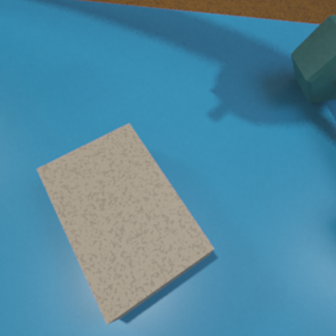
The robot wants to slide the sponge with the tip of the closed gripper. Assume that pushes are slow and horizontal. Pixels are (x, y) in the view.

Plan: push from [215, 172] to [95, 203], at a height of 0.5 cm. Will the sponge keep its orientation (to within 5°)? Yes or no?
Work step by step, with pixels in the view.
In the view, it goes mostly left.
The center of mass is at [124, 213]. Projected to the push's height, it's at [127, 216].
The push's line passes above the center of mass.
Pushing left, above the center of mass, turns it counterclockwise.
Answer: No
